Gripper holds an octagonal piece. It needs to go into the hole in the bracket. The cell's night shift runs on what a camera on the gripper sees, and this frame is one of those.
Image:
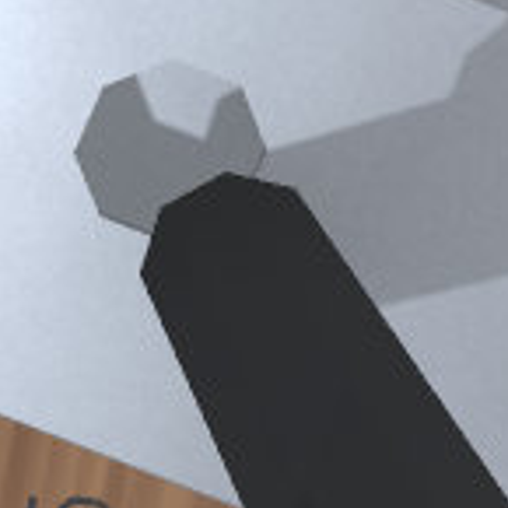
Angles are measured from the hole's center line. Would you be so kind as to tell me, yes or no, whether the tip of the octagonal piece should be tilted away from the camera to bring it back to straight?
Yes
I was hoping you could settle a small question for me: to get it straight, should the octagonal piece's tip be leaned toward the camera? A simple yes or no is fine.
No
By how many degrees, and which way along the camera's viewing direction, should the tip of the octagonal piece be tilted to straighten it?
4° away from the camera
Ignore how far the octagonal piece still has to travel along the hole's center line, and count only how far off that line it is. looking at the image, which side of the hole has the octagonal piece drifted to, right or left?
right
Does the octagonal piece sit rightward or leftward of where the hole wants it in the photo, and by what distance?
Rightward, 3.0 mm
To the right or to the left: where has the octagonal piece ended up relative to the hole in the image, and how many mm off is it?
To the right, 3.0 mm
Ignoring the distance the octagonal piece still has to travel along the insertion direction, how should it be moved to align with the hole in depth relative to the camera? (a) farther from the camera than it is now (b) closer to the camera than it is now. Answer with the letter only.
b
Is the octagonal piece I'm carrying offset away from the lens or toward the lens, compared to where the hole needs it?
It's offset away from the lens.
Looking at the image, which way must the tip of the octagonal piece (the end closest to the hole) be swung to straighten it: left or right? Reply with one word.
right
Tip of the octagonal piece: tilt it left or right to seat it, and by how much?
Right by 4°
